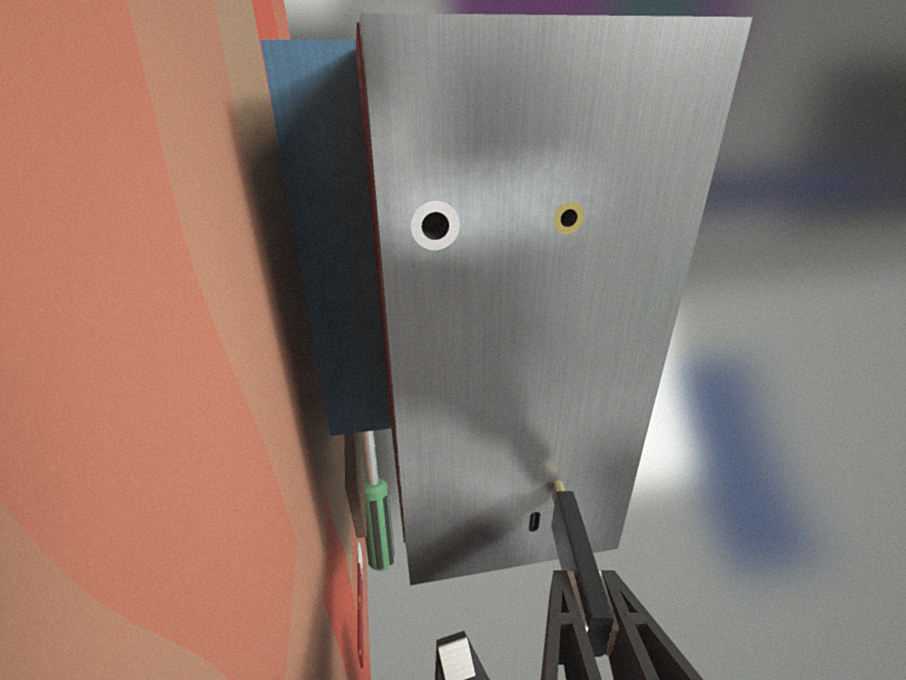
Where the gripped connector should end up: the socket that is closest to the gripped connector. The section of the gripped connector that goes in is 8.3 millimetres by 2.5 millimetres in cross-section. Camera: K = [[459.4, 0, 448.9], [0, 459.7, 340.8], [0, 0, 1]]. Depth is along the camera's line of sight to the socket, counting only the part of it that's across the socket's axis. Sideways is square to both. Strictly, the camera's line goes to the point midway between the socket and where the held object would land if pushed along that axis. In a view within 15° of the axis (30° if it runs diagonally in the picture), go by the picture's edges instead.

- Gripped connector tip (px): (557, 490)
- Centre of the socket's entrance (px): (534, 521)
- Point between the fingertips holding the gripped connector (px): (580, 583)
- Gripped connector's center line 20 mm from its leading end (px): (572, 547)
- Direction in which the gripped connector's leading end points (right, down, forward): [0.00, -0.47, 0.88]
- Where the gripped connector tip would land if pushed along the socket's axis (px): (555, 487)
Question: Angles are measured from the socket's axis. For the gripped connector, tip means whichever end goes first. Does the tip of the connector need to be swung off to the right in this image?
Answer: No.
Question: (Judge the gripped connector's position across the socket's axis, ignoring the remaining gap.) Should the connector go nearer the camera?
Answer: No
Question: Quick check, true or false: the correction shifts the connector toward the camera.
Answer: False
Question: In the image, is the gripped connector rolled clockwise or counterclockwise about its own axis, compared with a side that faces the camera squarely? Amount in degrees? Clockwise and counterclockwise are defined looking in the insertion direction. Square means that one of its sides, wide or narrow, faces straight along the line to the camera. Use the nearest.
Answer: 17° clockwise
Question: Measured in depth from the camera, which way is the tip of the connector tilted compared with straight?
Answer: Away from the camera
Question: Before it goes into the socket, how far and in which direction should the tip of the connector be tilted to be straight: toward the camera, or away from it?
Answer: 5° toward the camera
